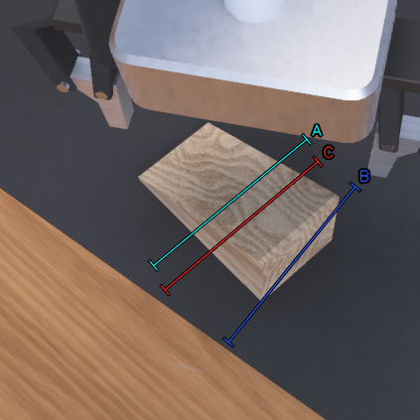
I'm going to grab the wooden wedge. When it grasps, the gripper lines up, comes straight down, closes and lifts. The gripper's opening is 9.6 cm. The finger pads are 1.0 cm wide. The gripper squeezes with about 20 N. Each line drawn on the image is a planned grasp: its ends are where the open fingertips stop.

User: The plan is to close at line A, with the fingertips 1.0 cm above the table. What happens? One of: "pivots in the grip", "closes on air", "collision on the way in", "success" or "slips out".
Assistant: success
